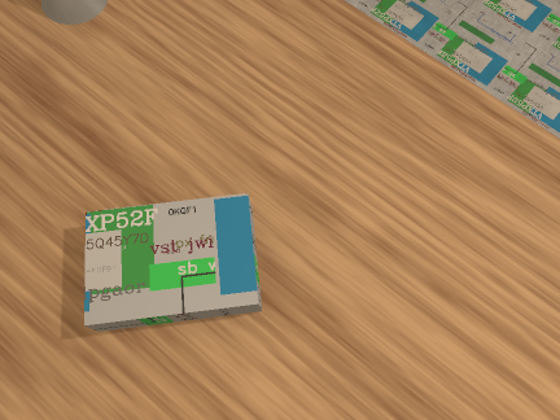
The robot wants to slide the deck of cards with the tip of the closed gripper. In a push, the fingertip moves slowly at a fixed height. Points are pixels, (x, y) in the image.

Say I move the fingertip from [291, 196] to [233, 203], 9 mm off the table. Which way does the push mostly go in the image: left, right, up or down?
left

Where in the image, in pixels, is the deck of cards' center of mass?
[174, 261]

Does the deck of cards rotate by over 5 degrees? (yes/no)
yes
